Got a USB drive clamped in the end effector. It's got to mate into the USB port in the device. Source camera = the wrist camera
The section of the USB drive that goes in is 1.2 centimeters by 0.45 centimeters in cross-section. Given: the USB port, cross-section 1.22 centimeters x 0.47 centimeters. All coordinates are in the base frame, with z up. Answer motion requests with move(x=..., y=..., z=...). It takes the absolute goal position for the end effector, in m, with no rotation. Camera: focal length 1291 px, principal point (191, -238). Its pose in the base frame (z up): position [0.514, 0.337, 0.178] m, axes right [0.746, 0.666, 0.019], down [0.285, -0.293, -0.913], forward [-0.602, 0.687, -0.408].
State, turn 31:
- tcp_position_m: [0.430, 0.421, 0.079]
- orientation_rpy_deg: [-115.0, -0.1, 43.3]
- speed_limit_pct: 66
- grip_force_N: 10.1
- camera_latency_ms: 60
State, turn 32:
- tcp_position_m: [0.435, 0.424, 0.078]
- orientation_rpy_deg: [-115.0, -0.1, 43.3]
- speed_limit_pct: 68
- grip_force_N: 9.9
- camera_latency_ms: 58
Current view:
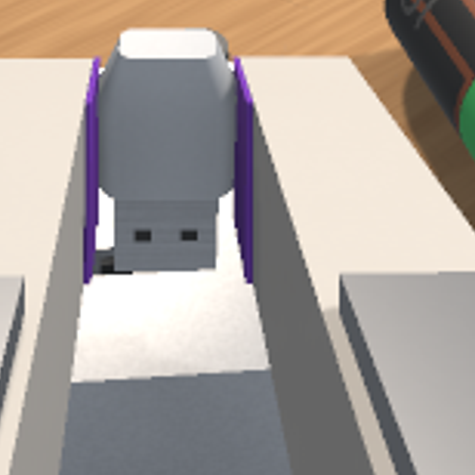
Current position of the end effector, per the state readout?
[0.435, 0.424, 0.078]
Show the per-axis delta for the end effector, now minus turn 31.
[0.005, 0.003, -0.001]
